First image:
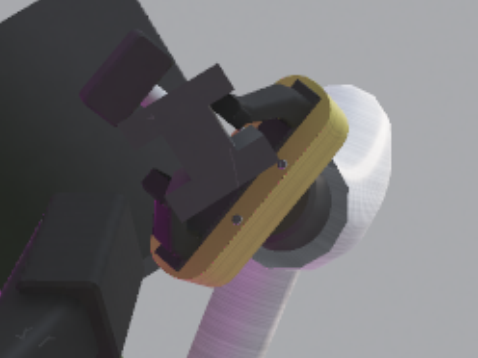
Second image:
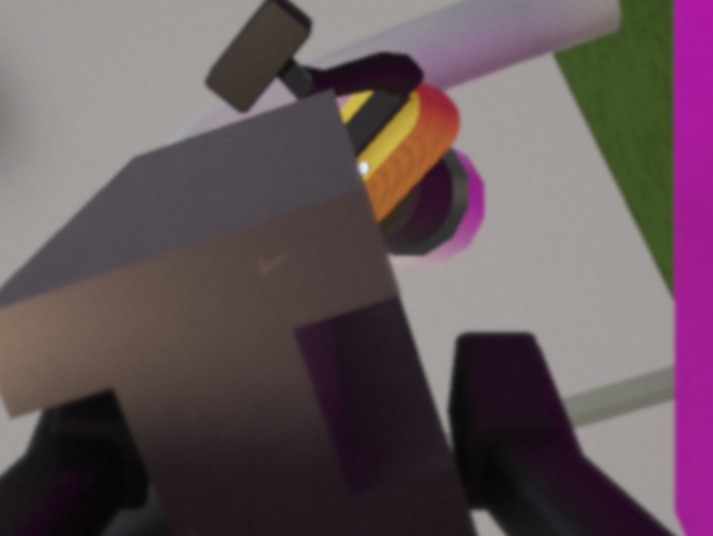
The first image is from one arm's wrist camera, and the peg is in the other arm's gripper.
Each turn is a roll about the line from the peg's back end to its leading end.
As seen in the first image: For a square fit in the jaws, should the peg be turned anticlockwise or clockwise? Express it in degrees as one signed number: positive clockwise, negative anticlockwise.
-18
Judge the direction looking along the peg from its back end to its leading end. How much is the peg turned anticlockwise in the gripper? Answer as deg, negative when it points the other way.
18
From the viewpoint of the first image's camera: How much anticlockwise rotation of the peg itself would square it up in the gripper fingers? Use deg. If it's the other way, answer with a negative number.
18
